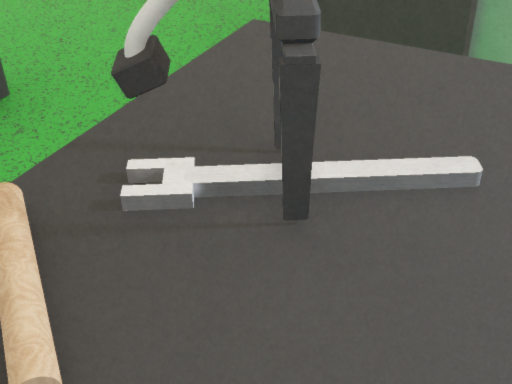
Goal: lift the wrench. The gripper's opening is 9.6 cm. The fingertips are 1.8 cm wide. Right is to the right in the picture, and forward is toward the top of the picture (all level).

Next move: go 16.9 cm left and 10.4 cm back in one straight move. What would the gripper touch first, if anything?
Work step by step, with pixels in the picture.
Path of the gripper's tip: (290, 181) to (36, 274)
Height above the table: 0.4 cm to 0.4 cm
After 7.6 cm, a finger hits the wrench at (193, 166).
Answer: The wrench
